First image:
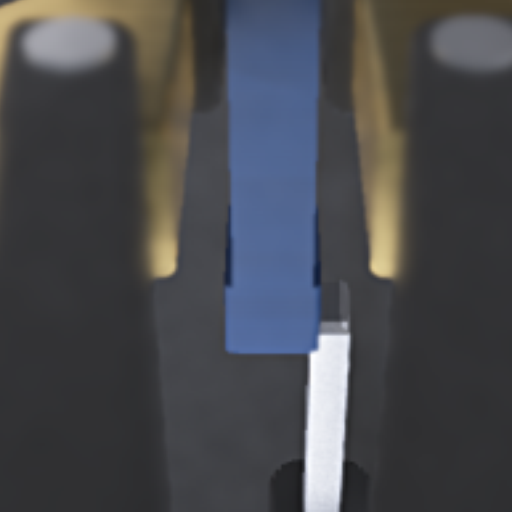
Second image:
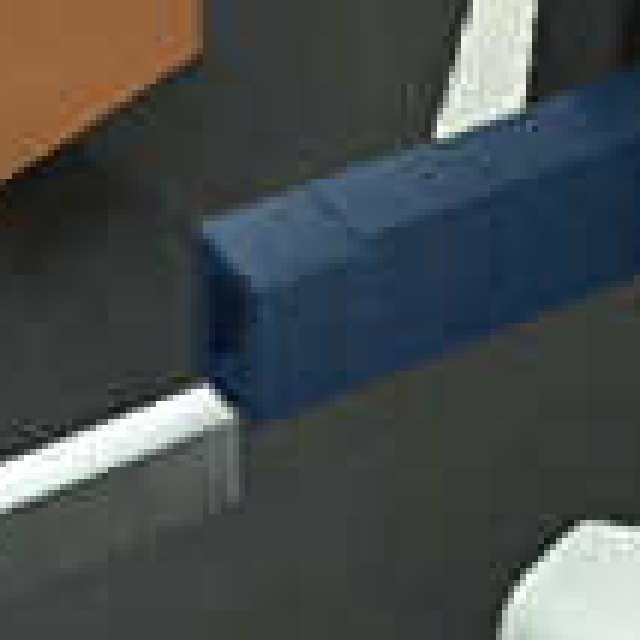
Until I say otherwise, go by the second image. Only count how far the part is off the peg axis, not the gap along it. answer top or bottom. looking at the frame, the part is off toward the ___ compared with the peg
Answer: top
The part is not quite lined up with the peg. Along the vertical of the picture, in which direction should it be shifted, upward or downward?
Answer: Downward
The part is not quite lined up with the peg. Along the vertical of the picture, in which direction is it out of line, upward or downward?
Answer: Upward
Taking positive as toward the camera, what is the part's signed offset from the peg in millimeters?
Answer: -0.8 mm
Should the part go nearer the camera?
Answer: Yes
